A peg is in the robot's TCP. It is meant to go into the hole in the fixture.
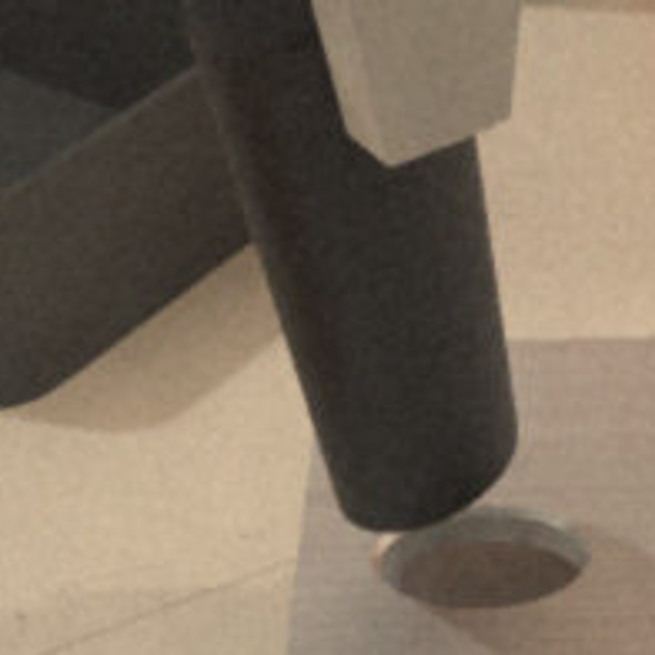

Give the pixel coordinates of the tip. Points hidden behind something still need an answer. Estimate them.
(428,466)
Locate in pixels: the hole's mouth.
(481,555)
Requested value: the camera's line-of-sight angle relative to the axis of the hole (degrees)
49°
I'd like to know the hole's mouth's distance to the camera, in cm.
28.3 cm
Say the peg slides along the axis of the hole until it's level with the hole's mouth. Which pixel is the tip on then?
(437,550)
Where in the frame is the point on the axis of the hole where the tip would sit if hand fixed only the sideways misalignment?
(474,472)
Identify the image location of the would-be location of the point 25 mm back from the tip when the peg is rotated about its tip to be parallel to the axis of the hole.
(412,308)
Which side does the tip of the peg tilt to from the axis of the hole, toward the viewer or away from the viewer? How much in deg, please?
away, 20°
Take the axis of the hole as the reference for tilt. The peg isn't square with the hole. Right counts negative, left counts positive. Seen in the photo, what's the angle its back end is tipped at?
4°
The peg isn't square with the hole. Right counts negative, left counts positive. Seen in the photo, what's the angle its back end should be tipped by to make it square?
-4°
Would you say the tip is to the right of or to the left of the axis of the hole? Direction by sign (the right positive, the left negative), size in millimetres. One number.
-6.0
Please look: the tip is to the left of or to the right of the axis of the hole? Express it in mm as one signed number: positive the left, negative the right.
6.0
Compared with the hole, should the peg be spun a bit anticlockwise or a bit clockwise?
clockwise
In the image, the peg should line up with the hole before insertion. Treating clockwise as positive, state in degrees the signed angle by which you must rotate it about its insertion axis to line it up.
+35°
